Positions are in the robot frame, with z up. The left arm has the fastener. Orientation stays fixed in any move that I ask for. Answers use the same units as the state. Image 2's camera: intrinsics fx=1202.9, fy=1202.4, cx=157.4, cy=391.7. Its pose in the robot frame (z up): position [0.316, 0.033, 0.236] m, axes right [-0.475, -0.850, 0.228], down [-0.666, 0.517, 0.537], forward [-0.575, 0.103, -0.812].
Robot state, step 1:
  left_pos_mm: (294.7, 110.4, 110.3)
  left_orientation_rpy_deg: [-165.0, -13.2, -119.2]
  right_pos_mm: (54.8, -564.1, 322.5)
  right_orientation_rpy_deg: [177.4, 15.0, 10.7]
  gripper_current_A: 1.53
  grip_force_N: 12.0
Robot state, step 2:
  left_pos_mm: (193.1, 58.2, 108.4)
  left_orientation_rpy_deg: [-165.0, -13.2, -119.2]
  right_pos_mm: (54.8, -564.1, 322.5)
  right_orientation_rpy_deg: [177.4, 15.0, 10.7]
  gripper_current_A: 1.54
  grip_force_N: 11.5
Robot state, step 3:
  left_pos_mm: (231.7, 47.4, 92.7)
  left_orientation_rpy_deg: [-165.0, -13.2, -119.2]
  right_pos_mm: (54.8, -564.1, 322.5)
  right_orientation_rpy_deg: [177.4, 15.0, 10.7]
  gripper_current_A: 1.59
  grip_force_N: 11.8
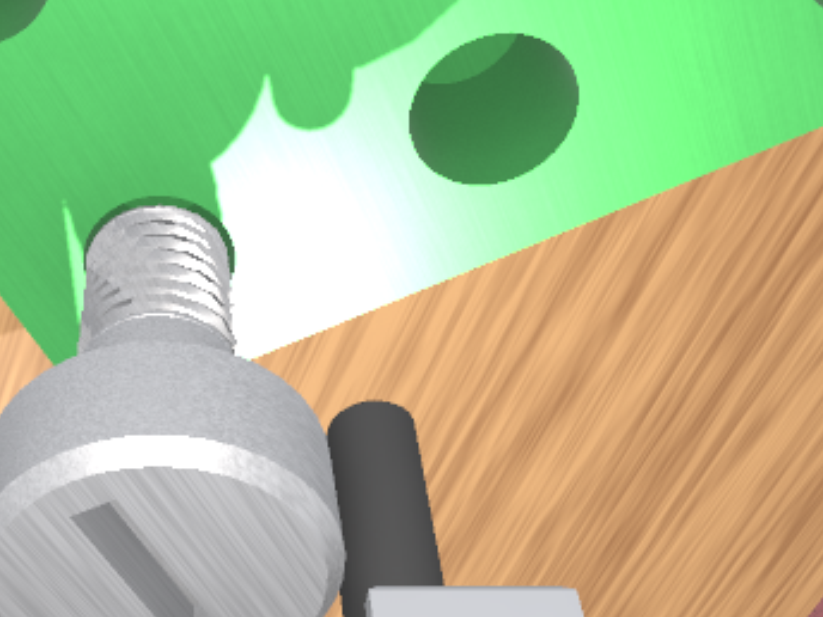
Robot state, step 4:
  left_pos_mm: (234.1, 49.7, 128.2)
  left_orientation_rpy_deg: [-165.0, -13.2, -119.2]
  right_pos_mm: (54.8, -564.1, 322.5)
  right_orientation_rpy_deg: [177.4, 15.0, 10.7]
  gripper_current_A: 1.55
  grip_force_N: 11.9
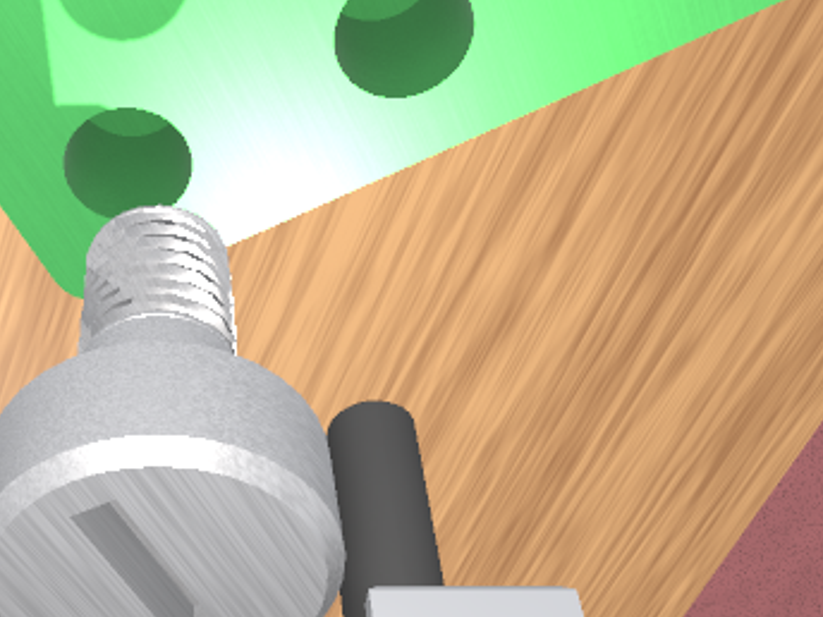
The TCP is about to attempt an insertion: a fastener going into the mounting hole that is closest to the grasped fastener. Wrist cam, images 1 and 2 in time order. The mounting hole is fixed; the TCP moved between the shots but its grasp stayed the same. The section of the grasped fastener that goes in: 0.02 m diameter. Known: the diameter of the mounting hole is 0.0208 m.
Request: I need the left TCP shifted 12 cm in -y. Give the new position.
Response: (234.1, -70.3, 128.2)
